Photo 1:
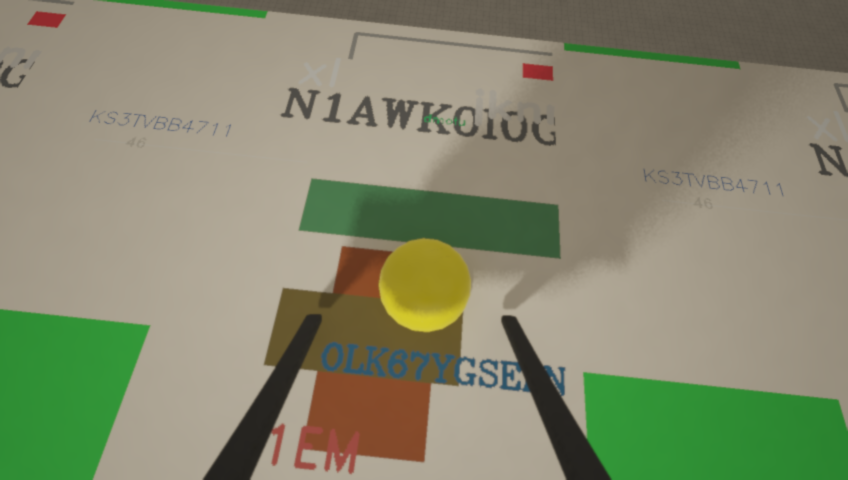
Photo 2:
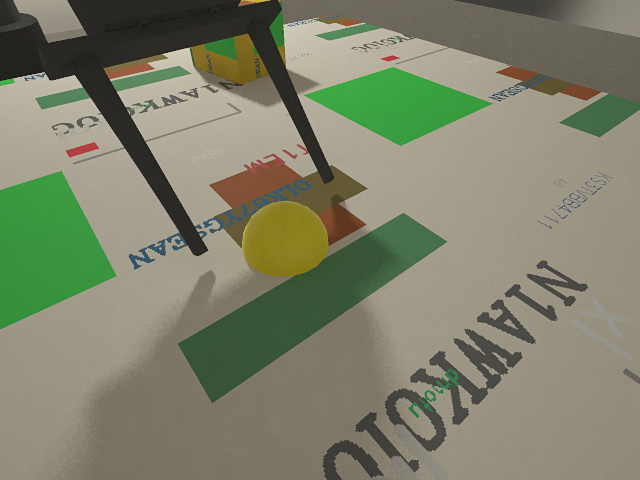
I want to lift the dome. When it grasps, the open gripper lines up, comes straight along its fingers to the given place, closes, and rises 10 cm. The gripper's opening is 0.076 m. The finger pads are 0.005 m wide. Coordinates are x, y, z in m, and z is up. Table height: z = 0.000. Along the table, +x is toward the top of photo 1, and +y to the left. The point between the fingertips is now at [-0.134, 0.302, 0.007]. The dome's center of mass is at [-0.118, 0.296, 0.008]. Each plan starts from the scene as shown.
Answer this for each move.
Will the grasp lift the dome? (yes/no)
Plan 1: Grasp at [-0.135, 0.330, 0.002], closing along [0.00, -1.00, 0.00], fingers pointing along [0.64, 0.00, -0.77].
no
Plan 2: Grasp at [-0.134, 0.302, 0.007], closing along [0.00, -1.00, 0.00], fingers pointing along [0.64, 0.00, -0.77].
no
